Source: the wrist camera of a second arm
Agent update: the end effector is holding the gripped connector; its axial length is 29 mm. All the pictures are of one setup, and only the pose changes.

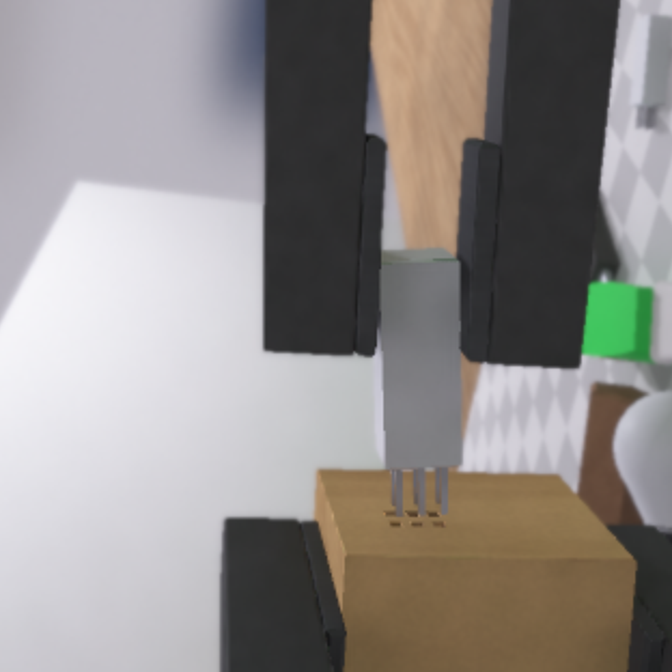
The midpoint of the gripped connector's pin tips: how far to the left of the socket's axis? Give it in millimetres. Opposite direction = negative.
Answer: -0.4
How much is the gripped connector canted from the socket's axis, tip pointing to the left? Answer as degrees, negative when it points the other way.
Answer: -4.7
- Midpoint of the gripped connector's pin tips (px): x=419, y=508
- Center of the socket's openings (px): x=414, y=518
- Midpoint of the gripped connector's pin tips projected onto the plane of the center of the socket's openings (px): x=418, y=527

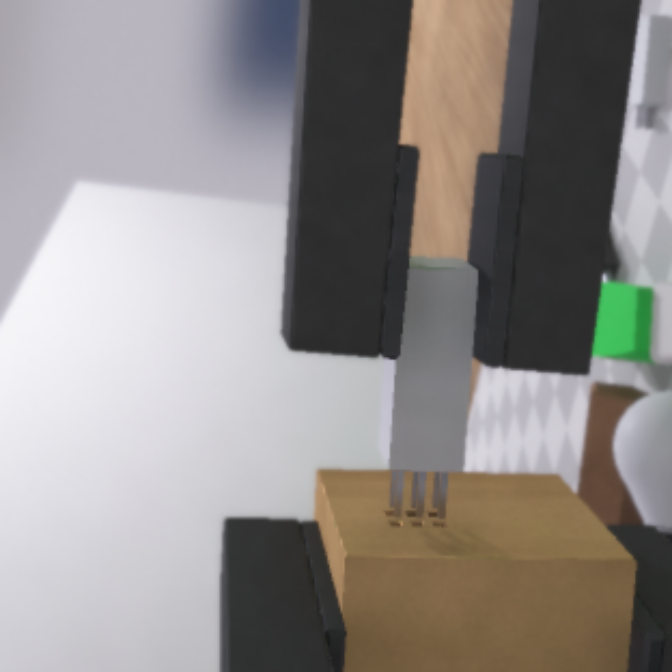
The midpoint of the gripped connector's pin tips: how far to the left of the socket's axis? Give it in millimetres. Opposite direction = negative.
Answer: -0.1
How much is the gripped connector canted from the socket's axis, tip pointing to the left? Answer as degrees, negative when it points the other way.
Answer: 0.1
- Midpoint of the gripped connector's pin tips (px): x=416, y=511
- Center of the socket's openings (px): x=414, y=518
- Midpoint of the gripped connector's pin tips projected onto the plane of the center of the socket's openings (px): x=416, y=518

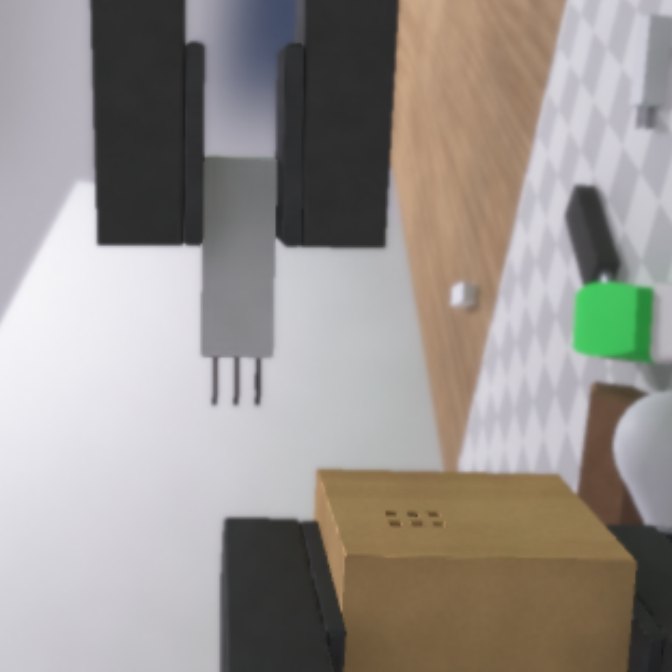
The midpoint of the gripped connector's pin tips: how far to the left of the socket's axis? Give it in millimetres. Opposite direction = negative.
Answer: 21.6
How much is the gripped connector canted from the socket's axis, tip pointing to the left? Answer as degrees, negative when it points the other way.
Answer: -2.3
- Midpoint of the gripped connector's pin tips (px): x=236, y=402
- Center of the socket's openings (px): x=414, y=518
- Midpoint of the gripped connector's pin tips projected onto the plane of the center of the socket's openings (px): x=232, y=492

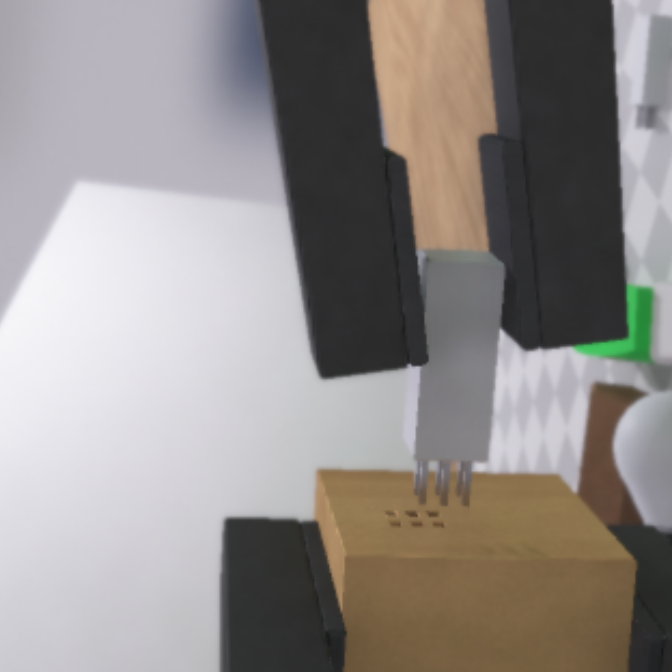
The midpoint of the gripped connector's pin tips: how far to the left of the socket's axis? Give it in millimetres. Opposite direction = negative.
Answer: -2.8
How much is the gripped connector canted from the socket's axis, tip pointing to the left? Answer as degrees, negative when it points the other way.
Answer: 0.6
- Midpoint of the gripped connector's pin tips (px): x=440, y=499
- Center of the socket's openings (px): x=414, y=518
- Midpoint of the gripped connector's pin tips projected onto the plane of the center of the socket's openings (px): x=439, y=512

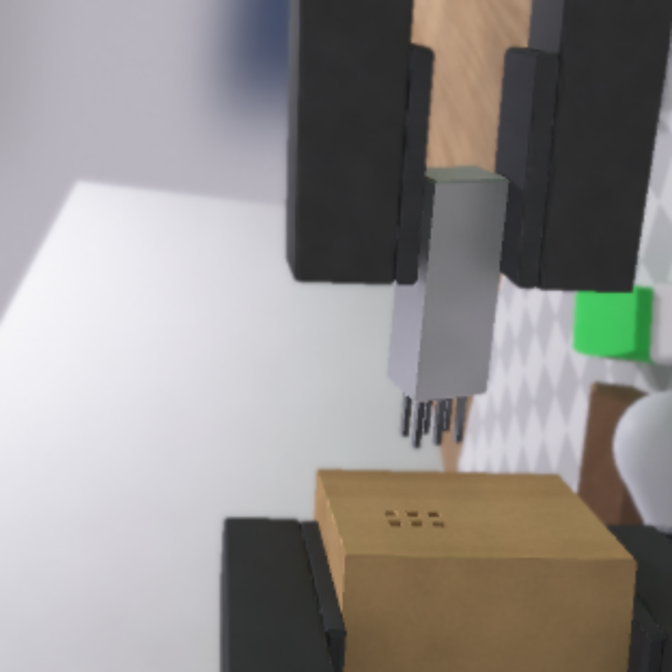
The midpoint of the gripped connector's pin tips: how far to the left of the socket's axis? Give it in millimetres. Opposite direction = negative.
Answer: -1.1
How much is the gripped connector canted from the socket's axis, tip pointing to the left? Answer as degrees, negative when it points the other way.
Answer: 1.8
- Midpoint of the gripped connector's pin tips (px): x=430, y=438
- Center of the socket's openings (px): x=414, y=518
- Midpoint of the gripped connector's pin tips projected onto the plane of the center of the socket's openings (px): x=423, y=549

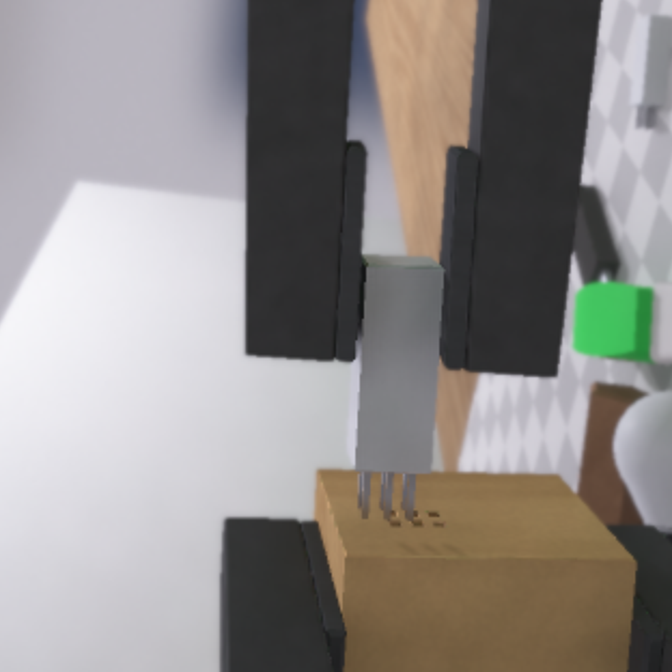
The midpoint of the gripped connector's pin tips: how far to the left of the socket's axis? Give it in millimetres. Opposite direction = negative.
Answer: 3.4
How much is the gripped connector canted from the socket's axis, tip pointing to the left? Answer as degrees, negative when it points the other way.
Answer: 0.0
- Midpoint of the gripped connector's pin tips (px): x=384, y=513
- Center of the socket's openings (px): x=414, y=518
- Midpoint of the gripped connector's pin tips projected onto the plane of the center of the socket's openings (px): x=384, y=523

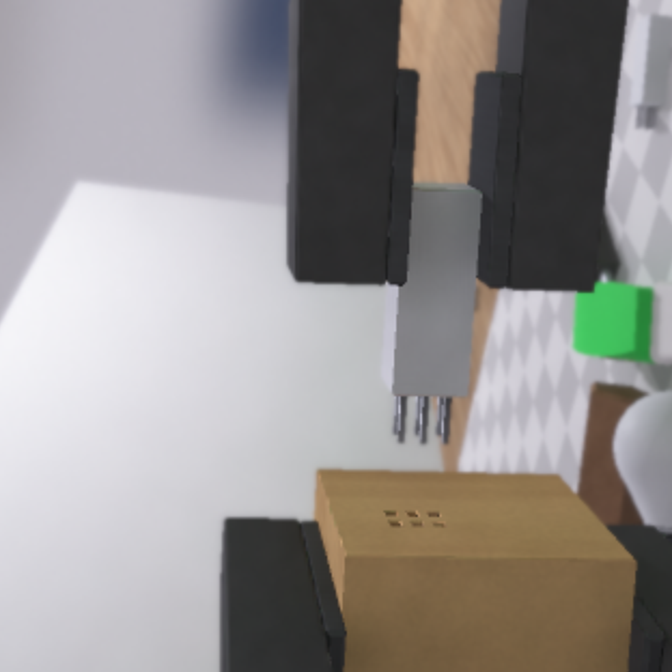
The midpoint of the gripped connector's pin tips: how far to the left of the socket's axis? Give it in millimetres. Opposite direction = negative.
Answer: 0.0
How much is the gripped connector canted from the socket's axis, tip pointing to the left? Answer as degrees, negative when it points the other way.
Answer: 0.0
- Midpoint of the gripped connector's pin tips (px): x=420, y=438
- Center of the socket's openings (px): x=414, y=518
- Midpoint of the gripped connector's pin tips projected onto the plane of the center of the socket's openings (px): x=414, y=518

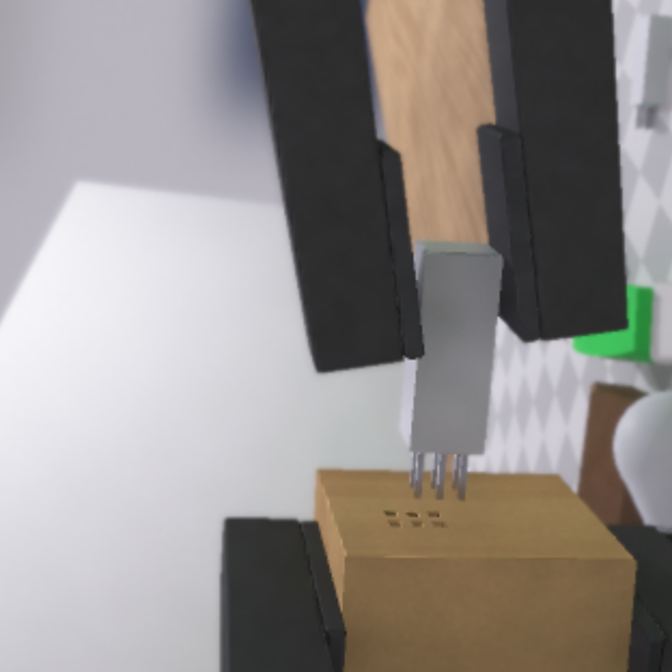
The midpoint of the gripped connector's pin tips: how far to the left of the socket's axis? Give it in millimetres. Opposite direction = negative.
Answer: -2.3
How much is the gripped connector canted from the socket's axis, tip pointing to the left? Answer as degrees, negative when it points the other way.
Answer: 1.1
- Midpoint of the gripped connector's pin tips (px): x=436, y=492
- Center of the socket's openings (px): x=414, y=518
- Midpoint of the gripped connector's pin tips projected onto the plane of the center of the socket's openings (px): x=435, y=513
